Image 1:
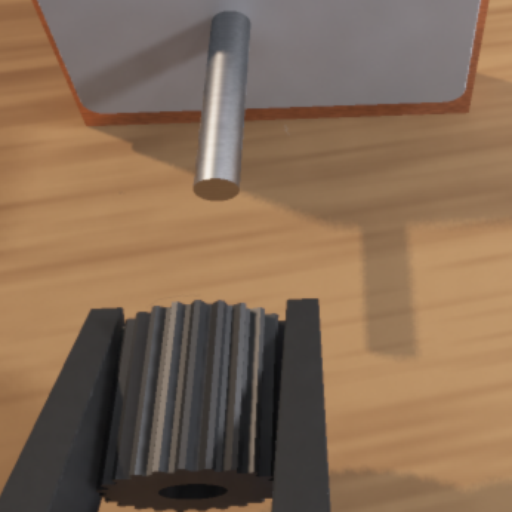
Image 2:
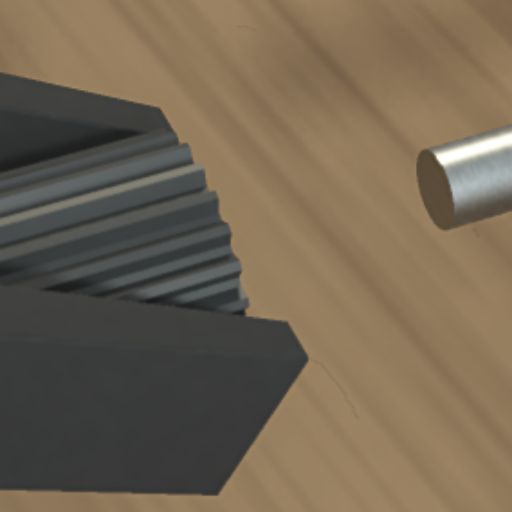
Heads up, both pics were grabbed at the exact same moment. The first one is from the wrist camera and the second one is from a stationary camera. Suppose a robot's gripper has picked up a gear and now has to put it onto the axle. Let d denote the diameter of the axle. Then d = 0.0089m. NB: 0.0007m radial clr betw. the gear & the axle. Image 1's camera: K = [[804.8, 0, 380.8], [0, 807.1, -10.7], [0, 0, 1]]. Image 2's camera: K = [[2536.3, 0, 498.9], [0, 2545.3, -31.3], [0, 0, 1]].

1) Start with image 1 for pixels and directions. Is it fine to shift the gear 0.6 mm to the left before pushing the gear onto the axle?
Yes. It's already straight, so go ahead.
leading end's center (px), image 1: (206,332)
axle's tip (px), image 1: (216,189)
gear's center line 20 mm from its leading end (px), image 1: (195,465)
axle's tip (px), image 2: (435,190)
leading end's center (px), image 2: (198,264)
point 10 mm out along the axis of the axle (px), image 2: (349,215)
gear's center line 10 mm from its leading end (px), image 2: (104,292)
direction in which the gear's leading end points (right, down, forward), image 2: [0.88, -0.23, 0.41]
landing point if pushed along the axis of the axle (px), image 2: (437,193)
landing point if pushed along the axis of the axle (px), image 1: (219,189)
